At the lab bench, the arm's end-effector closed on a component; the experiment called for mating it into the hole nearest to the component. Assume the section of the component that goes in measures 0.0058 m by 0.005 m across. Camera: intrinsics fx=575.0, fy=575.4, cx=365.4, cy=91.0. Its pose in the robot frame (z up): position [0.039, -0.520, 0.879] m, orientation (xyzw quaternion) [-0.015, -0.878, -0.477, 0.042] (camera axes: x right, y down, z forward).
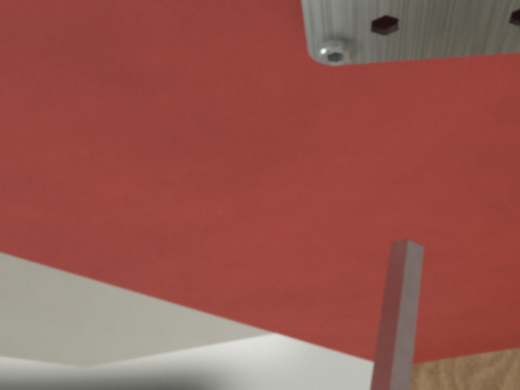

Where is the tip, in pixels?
(407, 247)

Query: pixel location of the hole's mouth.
(385, 25)

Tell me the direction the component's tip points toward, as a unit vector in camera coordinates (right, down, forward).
[0.16, -0.70, 0.70]

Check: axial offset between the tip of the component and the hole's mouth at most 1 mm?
No

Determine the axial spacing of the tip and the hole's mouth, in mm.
43.6

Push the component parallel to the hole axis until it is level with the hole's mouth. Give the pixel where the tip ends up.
(378, 29)

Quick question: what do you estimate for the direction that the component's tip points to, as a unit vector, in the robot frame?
[-0.25, 0.21, -0.95]

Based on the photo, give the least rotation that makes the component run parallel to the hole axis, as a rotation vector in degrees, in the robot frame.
[-12, -14, 0]

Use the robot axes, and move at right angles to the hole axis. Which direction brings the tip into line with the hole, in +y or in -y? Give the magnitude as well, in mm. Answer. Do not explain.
1.0 mm -y

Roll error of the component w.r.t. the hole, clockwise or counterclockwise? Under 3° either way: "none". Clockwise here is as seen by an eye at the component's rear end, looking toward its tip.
none

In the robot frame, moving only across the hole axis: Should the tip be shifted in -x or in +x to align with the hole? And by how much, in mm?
1.2 mm -x

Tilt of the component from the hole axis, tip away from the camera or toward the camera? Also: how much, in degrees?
14° away

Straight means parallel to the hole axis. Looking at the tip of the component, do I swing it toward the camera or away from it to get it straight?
Toward

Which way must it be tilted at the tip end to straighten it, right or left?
left

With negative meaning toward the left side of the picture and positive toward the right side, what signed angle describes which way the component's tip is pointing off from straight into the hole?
+13°

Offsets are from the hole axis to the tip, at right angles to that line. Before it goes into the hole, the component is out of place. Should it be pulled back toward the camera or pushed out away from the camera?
Pulled back

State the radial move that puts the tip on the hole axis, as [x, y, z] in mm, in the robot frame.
[-1.2, -1.0, 0.0]
